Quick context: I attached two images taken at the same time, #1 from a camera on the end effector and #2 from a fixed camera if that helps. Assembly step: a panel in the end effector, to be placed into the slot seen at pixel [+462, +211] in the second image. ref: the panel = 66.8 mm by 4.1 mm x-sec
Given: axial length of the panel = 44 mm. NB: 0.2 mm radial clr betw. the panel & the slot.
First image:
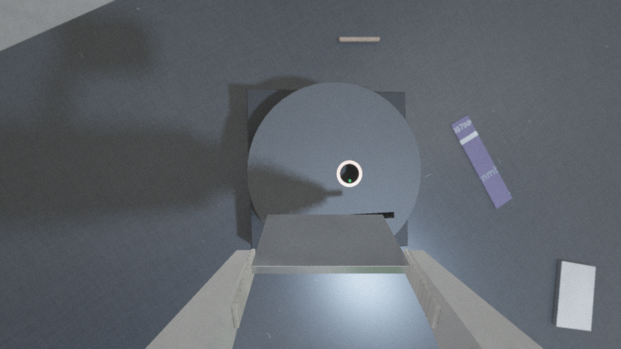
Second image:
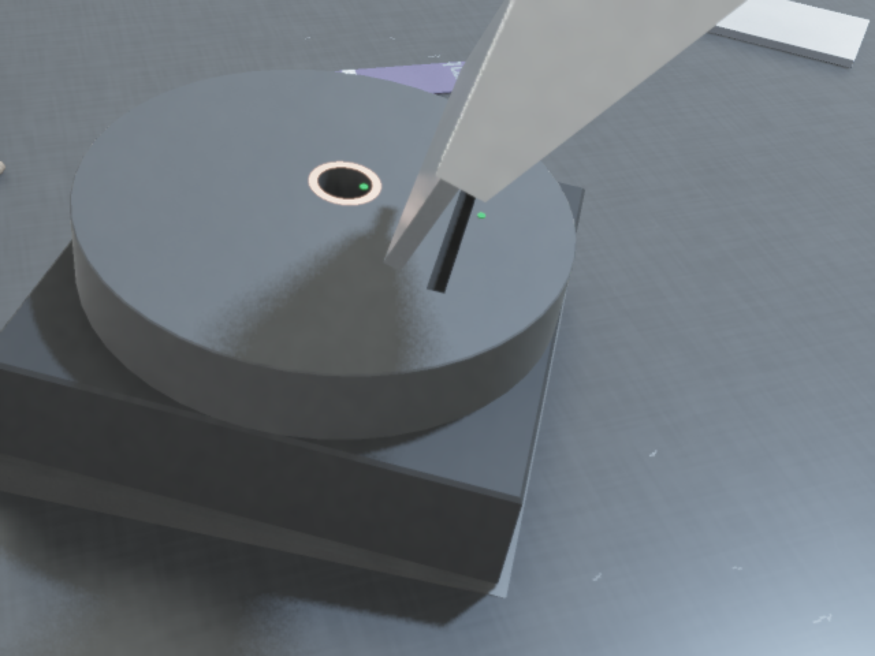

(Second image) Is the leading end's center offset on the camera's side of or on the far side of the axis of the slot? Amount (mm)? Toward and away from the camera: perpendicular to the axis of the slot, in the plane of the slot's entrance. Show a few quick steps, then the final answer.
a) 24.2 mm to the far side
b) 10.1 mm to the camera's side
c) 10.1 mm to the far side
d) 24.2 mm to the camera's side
The second image: leading end at (432, 162), slot at (462, 211)
The first image: leading end at (325, 217), slot at (350, 217)
Let g be the gap along the axis, d the offset away from the second image's camera, and s the offset to the right in the second image
s ≈ -9.1 mm
In the second image it looks 9.4 mm out along the axis: 0.81 g + 0.58 d + 0.01 s = 9.4
In the first image it looks 7.6 mm across the axis (down is positive): -0.61 d + 0.79 s = 7.6
Solving: g = 29.1 mm, d = -24.2 mm
Answer: d
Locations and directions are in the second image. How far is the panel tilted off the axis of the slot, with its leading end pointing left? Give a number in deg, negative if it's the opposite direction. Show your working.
Leading end at (432, 162)
10 mm back along its center line: (451, 134)
If it were straight, that would be at (439, 124)
The difference has a component of 14.0 px right
At about 4.58 px/mm, that's 14.0 / 4.58 = 3.1 mm
Its back end leans asin(3.1 / 10) = 18° that way, so its leading end points left
Answer: 18
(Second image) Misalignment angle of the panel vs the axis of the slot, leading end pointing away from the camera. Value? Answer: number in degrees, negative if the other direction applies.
12
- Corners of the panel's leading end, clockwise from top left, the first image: (267, 214), (382, 214), (381, 220), (268, 220)
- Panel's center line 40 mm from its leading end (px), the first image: (330, 263)
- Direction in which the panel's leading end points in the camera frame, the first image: [0.00, -0.34, 0.94]
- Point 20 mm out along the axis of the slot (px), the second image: (475, 146)
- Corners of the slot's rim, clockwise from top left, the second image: (477, 142), (492, 146), (444, 293), (426, 289)
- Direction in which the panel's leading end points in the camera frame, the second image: [-0.41, 0.50, 0.76]
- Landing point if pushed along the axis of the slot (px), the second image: (415, 262)
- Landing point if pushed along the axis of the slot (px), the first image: (316, 209)
